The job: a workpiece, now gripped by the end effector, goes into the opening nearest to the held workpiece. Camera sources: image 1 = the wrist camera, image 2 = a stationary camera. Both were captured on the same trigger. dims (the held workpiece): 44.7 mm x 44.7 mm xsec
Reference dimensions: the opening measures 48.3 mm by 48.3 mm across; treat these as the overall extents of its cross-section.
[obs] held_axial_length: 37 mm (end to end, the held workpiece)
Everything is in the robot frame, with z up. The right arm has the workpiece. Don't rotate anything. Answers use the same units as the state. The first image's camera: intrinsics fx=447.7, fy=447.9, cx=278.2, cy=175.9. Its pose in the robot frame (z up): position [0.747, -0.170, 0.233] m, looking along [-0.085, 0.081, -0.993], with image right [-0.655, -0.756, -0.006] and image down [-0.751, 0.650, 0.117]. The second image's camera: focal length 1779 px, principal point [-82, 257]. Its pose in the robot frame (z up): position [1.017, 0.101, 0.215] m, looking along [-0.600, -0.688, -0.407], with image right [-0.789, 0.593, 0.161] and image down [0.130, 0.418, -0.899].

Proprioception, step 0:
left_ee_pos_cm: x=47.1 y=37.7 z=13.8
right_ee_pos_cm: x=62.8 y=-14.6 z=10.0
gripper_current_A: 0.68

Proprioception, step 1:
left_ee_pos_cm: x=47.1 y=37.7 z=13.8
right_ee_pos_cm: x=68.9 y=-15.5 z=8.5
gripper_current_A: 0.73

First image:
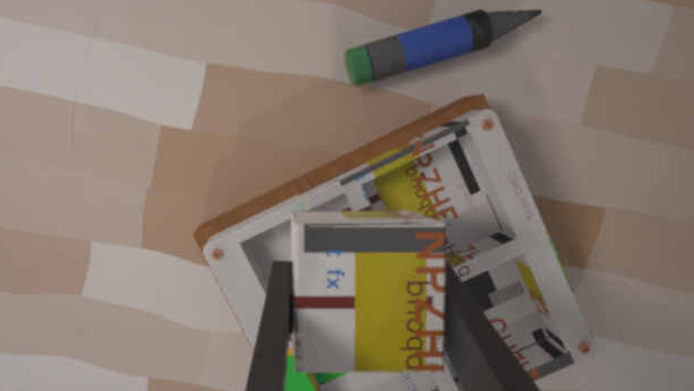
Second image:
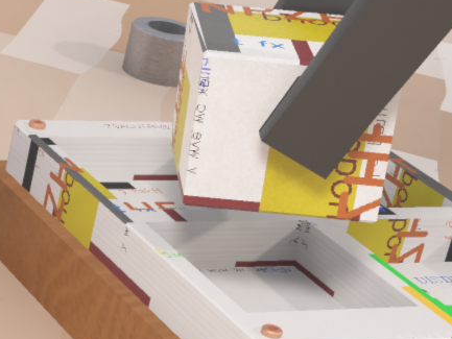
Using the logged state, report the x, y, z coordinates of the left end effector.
x=47.1 y=37.7 z=13.8

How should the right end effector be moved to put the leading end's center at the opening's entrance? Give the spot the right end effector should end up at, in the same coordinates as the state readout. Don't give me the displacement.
x=69.2 y=-14.3 z=6.9

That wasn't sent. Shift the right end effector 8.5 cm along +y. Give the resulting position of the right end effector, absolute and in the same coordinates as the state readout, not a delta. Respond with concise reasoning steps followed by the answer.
Now at x=68.9 y=-15.5 z=8.5
Move by x=0.0 y=8.5 z=0.0
x: 68.9 + 0.0 = 68.9
y: -15.5 + 8.5 = -7.0
z: 8.5 + 0.0 = 8.5
So: x=68.9 y=-7.0 z=8.5
